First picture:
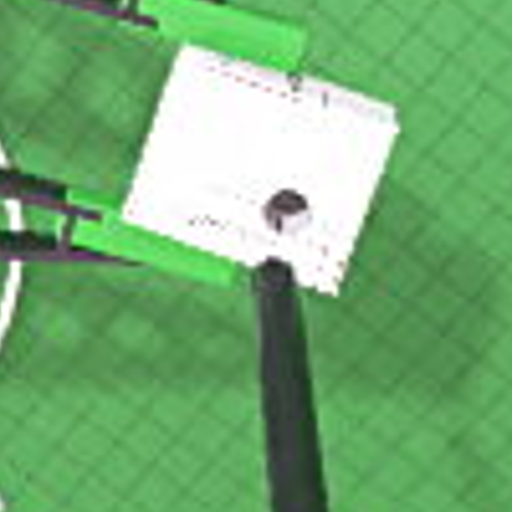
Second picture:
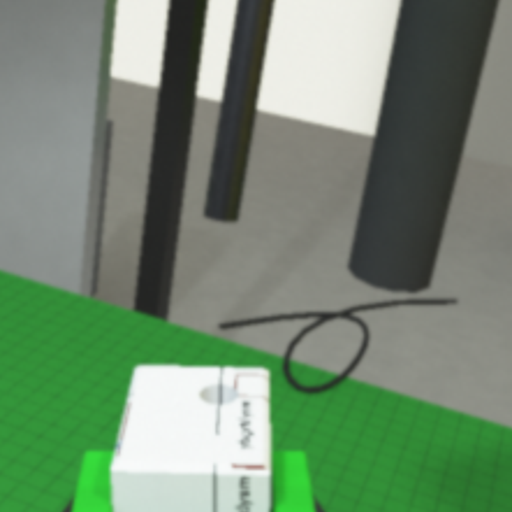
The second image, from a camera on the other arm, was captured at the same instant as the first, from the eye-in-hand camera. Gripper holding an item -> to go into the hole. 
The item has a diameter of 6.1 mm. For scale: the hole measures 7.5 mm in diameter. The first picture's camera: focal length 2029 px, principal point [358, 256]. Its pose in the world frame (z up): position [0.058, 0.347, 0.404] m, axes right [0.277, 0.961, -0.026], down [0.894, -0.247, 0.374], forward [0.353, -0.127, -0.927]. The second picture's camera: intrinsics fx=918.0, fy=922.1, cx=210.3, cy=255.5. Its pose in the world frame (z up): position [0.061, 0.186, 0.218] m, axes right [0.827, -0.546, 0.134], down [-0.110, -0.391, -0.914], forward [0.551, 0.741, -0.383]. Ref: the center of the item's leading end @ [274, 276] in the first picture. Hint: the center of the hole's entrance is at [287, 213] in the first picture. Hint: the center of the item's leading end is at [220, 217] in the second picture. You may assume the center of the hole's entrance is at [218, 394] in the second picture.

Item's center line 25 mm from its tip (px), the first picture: [284, 369]
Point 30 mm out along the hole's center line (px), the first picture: [280, 265]
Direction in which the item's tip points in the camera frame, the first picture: [-0.08, -0.42, 0.90]
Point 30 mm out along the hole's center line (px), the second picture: [218, 244]
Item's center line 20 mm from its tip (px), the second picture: [240, 99]
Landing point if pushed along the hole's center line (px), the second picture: [220, 395]
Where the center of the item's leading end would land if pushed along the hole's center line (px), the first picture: [283, 214]

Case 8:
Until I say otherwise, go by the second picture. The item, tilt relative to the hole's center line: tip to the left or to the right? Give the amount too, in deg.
9 degrees left

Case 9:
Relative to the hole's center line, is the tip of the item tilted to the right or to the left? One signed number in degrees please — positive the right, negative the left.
-9

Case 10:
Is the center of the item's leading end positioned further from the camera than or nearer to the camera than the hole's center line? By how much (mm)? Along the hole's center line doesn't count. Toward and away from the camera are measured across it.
0 mm

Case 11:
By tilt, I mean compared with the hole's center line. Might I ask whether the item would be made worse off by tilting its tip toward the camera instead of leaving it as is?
Yes
